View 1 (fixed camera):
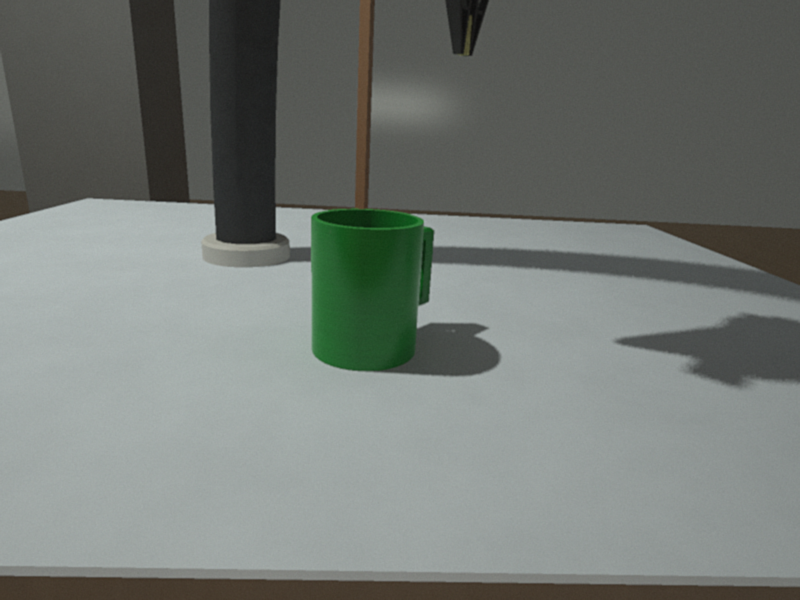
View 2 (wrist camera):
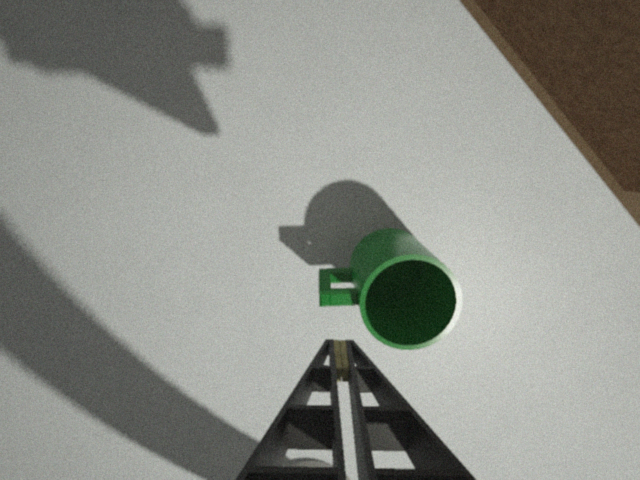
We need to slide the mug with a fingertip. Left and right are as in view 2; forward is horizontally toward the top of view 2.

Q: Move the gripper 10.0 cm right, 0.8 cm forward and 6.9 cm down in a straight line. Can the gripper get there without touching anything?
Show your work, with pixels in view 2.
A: Path of the gripper's tip: (339, 345) to (502, 274)
Height above the table: 18.4 cm to 11.5 cm
Nothing is in the way.
Answer: Yes.
